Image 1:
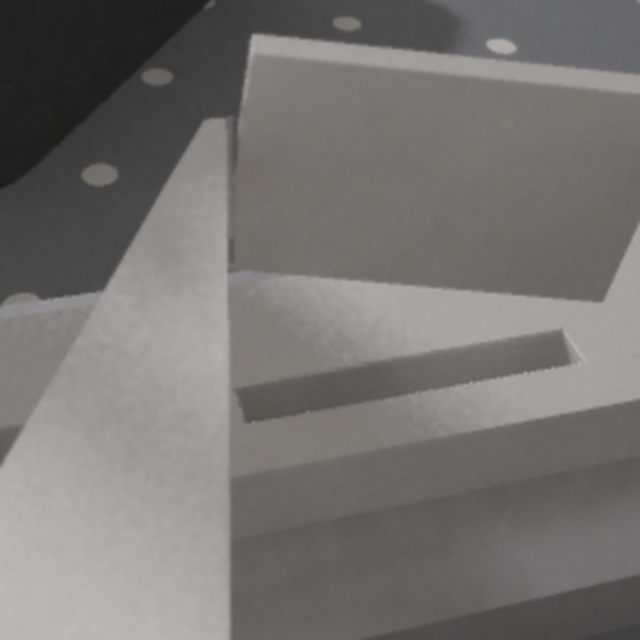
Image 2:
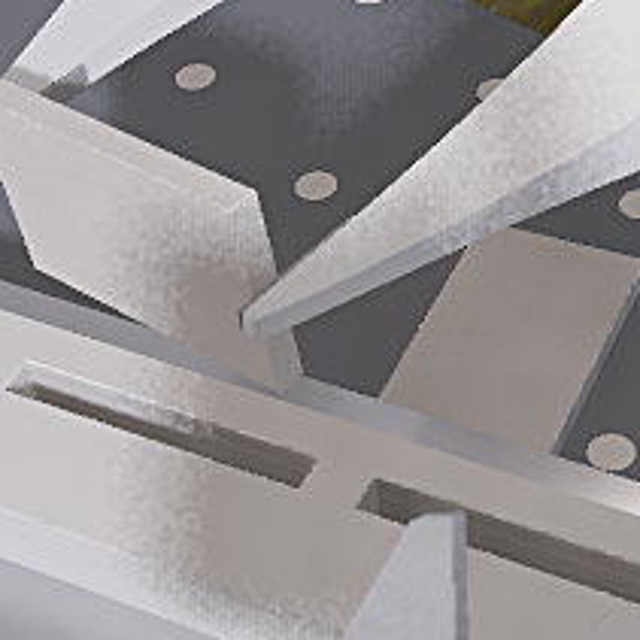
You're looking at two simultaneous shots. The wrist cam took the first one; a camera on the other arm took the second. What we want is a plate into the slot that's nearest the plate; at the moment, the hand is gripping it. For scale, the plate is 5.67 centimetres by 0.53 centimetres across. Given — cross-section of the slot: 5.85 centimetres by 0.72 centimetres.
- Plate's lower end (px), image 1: (410, 274)
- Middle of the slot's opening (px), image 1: (413, 373)
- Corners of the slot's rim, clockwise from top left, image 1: (235, 386), (562, 330), (584, 361), (246, 422)
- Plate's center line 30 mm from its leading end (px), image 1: (462, 104)
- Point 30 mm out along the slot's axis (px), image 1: (442, 235)
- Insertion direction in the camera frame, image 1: [-0.03, 0.82, 0.57]
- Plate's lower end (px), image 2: (163, 318)
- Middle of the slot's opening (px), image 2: (157, 422)
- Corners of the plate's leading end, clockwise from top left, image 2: (35, 268), (58, 250), (303, 373), (280, 394)
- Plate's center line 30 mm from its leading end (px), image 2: (114, 169)
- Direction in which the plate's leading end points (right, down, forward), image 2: [0.14, 0.66, 0.74]
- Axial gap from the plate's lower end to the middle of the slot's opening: 24.9 mm
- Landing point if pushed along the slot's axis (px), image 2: (188, 423)
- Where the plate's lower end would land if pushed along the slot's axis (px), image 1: (389, 387)
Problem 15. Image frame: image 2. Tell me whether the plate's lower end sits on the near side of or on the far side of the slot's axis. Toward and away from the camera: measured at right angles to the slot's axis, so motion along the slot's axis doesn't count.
Near side
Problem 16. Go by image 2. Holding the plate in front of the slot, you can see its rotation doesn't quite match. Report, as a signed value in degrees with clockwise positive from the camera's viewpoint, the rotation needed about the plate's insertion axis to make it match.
-13.8 degrees
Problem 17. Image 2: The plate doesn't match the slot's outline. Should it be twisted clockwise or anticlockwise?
anticlockwise
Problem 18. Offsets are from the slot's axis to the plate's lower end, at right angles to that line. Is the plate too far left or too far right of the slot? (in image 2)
right
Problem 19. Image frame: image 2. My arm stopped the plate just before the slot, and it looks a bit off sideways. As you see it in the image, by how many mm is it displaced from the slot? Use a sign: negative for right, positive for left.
-5.0 mm
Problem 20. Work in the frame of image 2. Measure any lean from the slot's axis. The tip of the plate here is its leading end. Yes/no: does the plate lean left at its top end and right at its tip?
yes
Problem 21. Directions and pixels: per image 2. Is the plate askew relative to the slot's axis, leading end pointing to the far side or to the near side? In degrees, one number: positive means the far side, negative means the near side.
-3.6
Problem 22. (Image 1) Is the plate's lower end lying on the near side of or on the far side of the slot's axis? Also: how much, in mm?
Near side, 4.1 mm
